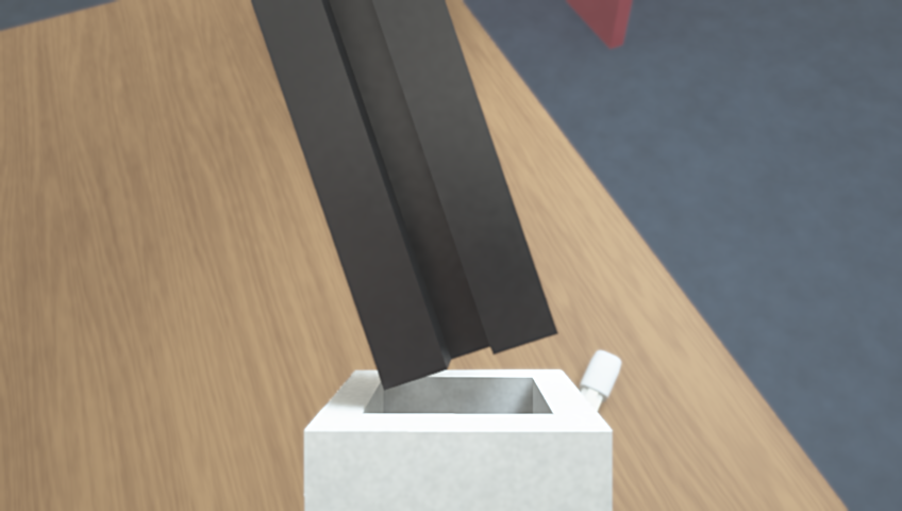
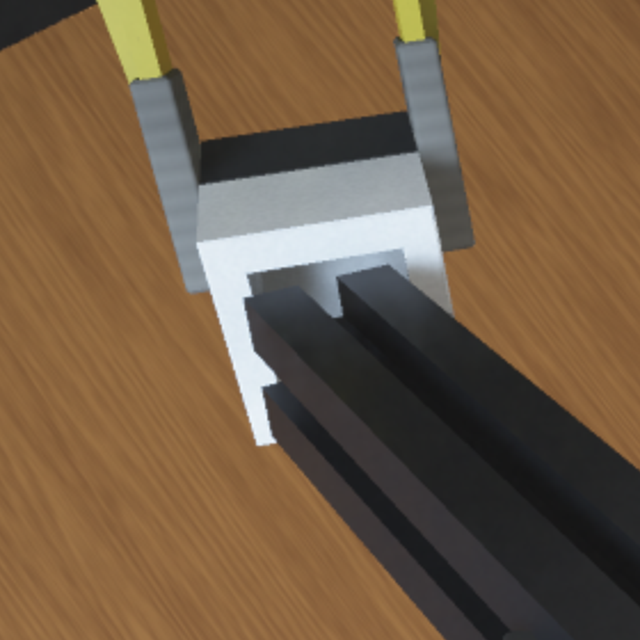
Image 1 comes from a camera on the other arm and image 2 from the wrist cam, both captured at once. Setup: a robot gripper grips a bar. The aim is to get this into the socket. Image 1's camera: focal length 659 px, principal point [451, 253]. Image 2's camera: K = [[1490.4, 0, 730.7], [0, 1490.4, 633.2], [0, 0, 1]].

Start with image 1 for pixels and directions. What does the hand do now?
Tilt the bar's tail end 18.8 degrees right, pivoting on its tip. Turn it 4.1 degrees counterclockwise, as seen from its tail end. Move the bar 2 mm left. Then guide it straight in.
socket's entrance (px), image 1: [458, 393]
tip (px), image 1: [474, 346]
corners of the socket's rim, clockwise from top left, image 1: [383, 376], [532, 376], [554, 414], [361, 414]
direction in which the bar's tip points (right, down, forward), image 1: [0.32, 0.95, 0.01]
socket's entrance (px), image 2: [342, 331]
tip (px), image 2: [329, 350]
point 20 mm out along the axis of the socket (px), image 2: [351, 399]
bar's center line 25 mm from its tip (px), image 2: [404, 424]
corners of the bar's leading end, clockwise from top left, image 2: [242, 297], [388, 264], [407, 398], [271, 435]
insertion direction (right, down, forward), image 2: [-0.25, -0.59, 0.76]
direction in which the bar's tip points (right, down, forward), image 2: [-0.55, -0.49, 0.67]
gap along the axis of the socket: 6 mm
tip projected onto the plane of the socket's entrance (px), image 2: [327, 331]
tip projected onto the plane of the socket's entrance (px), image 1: [474, 393]
